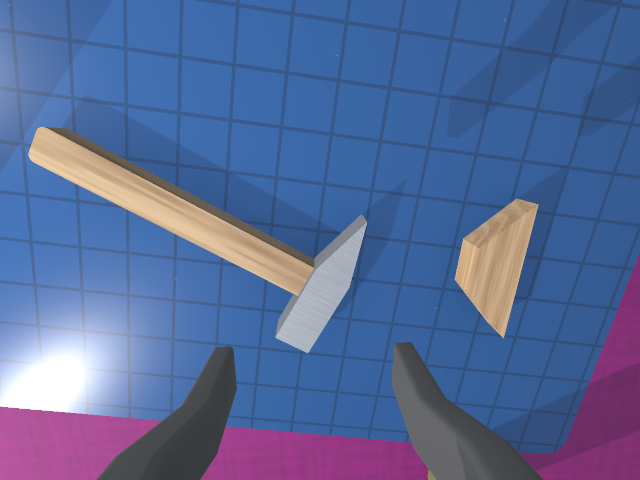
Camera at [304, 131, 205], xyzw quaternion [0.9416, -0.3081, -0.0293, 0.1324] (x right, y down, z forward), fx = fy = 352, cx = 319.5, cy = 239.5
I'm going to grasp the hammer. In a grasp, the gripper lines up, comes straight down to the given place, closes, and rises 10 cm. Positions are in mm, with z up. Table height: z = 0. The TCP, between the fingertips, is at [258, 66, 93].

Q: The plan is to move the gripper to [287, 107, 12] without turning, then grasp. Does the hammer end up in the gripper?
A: No.

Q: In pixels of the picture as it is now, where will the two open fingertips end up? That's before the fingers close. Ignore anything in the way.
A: [259, 198] and [364, 197]

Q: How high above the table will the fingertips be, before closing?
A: 12 mm

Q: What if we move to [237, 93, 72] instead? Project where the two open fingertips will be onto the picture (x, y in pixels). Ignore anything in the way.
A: [164, 319] and [305, 315]

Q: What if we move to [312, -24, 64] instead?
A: [454, 401] and [572, 398]
